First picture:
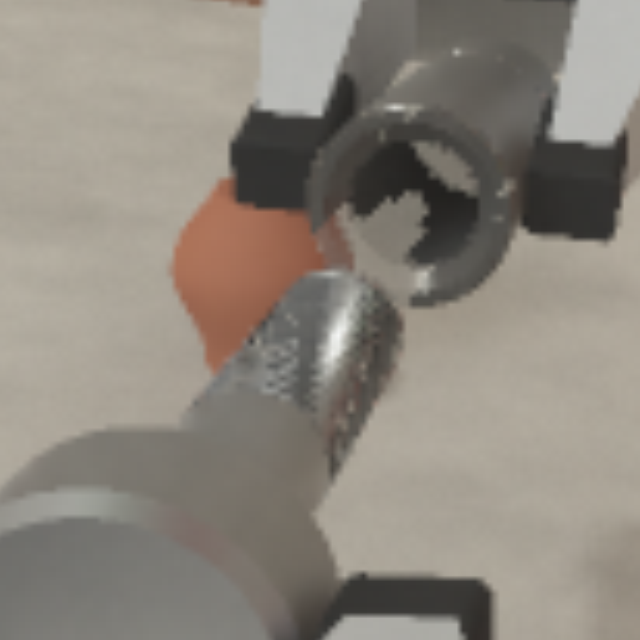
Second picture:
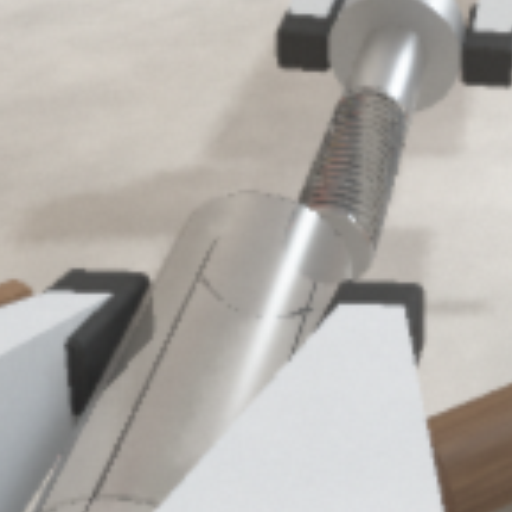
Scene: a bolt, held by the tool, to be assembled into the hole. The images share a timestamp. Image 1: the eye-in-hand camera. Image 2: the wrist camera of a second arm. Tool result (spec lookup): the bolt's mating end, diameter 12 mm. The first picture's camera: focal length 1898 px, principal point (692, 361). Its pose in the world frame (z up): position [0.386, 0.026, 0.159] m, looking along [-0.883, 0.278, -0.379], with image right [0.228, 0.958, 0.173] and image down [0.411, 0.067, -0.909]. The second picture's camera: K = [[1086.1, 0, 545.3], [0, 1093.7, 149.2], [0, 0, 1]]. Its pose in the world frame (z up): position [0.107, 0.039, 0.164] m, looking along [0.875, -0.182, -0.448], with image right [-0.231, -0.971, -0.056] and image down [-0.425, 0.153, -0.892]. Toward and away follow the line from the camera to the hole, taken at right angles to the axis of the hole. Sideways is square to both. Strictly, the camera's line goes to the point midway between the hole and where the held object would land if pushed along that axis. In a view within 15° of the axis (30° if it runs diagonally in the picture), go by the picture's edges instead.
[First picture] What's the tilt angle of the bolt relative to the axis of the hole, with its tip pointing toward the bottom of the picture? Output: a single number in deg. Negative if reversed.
-2.1
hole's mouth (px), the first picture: (410, 208)
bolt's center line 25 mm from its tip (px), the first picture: (275, 425)
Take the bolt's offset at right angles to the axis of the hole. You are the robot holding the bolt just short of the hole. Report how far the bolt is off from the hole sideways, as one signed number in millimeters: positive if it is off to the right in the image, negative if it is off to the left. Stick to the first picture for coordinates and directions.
-4.3 mm
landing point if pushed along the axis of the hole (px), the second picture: (304, 322)
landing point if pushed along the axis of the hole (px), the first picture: (369, 293)
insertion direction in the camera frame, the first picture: [0.02, -0.28, 0.96]
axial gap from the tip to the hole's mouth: 13.5 mm
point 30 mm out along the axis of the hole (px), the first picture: (347, 283)
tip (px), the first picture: (340, 329)
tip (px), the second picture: (327, 250)
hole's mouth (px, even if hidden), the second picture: (265, 262)
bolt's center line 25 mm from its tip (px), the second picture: (362, 148)
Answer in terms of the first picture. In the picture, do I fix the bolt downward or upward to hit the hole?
Fix it upward in the picture.
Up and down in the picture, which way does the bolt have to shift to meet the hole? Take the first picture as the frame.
Up
